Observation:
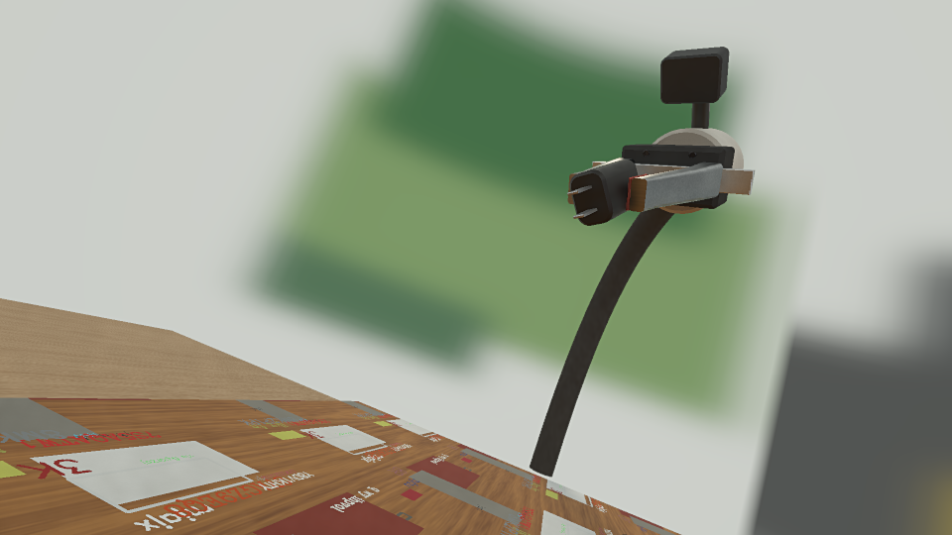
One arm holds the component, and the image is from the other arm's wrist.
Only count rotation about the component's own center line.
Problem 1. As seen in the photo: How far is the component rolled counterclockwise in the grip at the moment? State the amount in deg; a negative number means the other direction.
+18

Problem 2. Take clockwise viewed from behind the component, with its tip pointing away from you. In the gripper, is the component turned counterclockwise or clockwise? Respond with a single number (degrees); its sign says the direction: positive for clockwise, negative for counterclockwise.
+18
